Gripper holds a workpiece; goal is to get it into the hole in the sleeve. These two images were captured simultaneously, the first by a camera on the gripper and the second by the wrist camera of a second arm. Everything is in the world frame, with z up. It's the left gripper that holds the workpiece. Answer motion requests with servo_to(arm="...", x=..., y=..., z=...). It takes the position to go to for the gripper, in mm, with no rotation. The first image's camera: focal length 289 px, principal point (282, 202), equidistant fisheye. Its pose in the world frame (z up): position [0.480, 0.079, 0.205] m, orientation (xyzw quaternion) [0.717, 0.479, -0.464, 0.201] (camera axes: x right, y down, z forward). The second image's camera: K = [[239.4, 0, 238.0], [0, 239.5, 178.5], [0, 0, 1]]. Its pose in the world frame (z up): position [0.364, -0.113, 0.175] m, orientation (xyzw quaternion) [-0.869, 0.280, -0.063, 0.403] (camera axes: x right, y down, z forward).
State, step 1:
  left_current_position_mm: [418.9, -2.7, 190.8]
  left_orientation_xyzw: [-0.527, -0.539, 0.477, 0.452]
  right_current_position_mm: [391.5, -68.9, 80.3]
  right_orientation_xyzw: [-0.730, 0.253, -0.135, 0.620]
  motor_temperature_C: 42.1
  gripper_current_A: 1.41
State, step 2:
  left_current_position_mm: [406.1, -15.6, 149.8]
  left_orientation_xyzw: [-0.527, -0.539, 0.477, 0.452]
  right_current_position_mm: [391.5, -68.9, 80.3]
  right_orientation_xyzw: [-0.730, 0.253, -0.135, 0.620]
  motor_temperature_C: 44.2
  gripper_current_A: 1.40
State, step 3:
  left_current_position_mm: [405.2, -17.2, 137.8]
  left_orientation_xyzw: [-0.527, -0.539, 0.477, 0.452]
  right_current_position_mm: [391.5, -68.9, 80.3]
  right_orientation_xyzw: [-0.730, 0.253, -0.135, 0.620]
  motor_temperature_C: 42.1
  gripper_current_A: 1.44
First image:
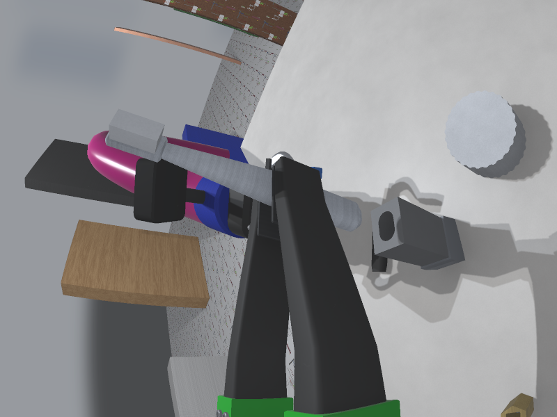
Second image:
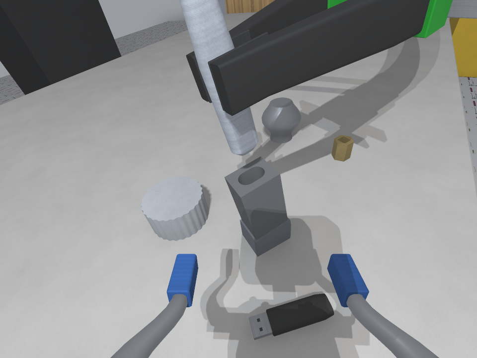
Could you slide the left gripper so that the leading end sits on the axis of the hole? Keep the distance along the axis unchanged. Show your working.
Now at [405.2, -17.2, 137.8]
Move by [-0.6, 1.5, -0.1]
x: 405.2 - 0.6 = 404.6
y: -17.2 + 1.5 = -15.7
z: 137.8 - 0.1 = 137.7
Answer: servo_to(arm="left", x=404.6, y=-15.7, z=137.7)

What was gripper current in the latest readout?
1.44 A
